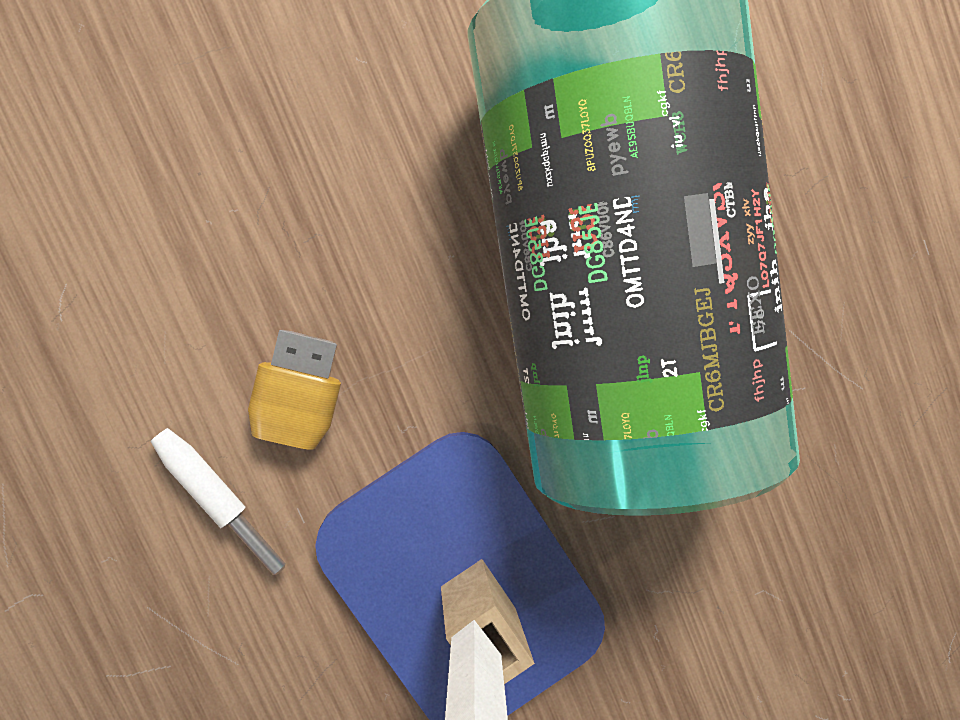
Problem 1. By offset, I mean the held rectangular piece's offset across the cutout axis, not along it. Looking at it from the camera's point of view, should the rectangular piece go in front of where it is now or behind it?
behind
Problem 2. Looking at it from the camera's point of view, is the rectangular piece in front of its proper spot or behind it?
front
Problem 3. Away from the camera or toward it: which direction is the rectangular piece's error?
Toward the camera.
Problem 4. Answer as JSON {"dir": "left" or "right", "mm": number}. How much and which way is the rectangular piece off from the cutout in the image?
{"dir": "left", "mm": 2.8}
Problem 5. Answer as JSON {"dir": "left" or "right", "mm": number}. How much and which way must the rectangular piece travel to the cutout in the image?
{"dir": "right", "mm": 2.8}
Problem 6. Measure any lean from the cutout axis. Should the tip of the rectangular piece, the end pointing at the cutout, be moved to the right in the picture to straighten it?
No
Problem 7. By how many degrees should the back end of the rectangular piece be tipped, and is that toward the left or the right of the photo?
4°, toward the right.
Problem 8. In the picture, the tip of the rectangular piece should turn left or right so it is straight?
left
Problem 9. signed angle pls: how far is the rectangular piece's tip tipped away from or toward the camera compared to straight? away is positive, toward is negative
+6°
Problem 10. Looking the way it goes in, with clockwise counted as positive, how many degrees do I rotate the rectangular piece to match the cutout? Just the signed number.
+4
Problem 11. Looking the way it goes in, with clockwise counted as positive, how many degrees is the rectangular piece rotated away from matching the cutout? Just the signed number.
-4
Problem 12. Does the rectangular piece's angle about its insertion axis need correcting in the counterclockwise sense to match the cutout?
No.
